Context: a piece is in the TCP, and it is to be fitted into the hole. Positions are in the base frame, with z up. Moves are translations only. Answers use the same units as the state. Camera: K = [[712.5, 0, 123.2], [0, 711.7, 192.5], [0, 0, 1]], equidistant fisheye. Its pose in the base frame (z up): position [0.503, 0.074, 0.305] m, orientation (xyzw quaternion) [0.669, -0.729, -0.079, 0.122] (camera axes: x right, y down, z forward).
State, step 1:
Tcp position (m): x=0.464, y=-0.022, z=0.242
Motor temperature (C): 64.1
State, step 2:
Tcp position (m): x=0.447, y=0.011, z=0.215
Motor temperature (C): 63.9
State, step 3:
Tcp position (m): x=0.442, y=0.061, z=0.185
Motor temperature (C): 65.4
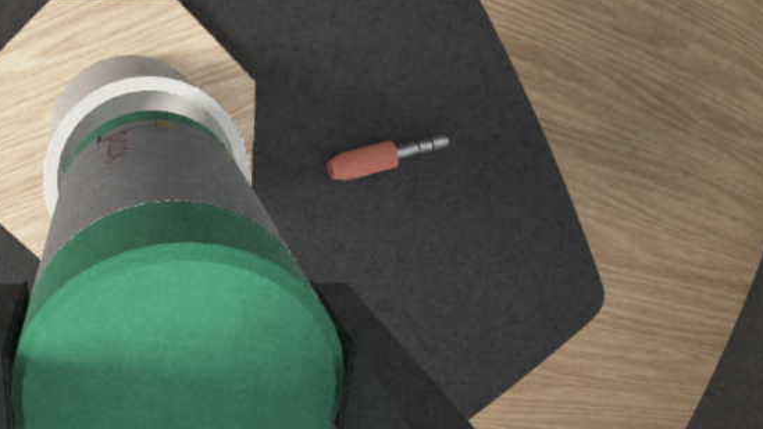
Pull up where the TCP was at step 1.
x=0.464, y=-0.022, z=0.242
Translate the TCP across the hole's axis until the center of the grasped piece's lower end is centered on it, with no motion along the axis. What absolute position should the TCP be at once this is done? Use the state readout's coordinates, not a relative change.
x=0.443, y=0.060, z=0.185
